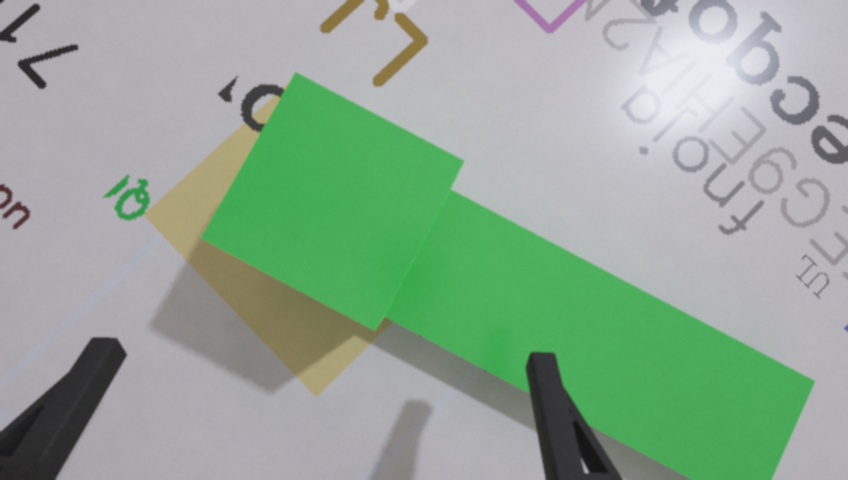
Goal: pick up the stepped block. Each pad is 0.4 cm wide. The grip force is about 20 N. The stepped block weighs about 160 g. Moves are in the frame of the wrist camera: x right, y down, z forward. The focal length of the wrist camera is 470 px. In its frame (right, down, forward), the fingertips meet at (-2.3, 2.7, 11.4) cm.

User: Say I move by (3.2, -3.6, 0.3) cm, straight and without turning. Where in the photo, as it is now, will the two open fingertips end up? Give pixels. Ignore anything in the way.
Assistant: (261, 197) and (649, 213)

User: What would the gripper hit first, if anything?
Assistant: The stepped block

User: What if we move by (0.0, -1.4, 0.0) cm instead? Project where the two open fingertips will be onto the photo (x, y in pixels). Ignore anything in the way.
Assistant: (124, 286) and (526, 300)
